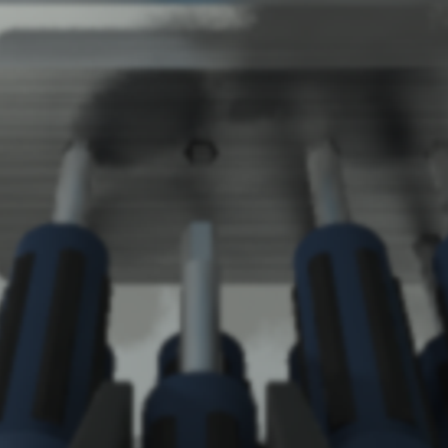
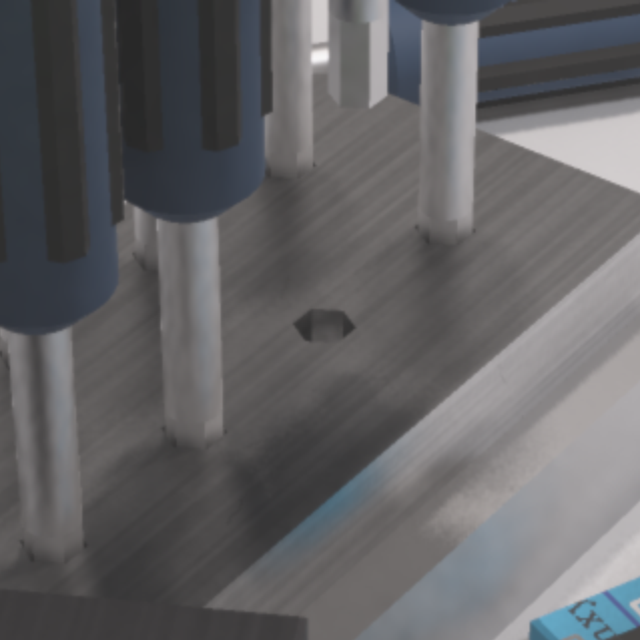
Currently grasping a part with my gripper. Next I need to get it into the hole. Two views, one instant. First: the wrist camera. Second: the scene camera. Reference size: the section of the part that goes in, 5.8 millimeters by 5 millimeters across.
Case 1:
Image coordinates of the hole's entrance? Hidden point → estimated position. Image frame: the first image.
(201, 152)
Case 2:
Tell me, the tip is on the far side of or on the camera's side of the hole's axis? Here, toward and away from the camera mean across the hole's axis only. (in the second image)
camera's side
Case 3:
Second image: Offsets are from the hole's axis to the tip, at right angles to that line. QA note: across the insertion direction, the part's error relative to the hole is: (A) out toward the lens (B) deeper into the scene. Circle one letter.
A
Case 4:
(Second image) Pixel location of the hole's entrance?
(324, 325)
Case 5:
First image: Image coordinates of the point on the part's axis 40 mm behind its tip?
(199, 427)
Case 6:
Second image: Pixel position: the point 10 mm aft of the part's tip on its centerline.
(358, 7)
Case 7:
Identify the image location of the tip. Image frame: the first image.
(200, 233)
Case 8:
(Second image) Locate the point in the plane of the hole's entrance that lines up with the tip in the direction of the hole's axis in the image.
(356, 338)
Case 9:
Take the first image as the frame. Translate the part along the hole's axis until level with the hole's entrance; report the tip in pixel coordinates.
(200, 134)
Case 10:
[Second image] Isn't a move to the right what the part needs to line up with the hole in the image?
No
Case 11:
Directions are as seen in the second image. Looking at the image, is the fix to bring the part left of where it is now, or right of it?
The fix is to bring it left.
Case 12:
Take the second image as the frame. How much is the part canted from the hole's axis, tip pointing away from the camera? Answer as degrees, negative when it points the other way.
-0.1
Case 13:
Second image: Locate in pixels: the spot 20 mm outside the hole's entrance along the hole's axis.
(324, 163)
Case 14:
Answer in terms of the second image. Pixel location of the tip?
(357, 96)
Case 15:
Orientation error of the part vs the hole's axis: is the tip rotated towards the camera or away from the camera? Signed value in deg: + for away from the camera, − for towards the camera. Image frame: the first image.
0.1
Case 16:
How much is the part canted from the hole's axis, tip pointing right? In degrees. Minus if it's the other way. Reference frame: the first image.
0.2
